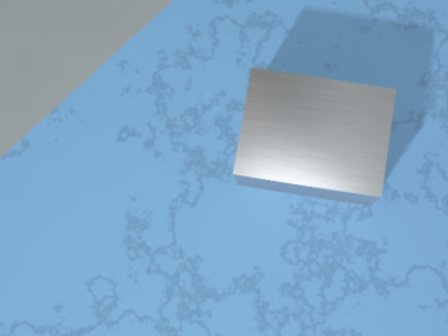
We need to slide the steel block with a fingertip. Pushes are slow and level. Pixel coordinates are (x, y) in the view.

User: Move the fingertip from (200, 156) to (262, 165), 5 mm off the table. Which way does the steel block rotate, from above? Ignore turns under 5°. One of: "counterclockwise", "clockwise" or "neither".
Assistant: counterclockwise
